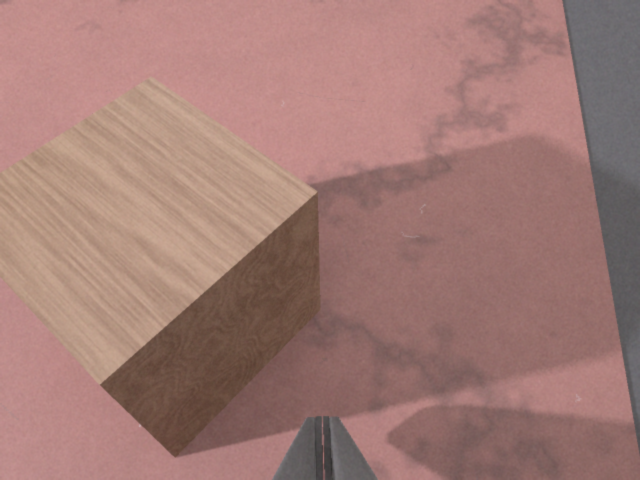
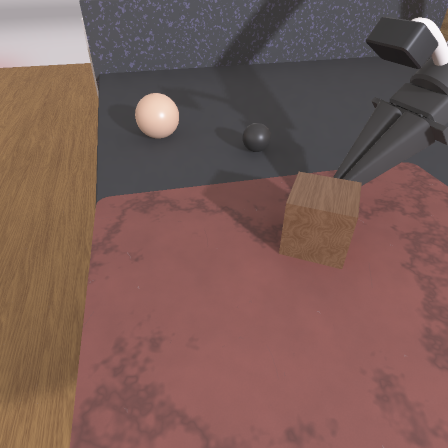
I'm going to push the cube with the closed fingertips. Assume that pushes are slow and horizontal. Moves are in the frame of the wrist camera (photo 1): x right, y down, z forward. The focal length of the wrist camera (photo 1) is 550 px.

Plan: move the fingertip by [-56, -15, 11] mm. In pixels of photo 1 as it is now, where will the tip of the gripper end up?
[119, 362]

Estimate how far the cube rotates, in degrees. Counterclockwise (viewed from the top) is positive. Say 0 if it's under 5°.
-36
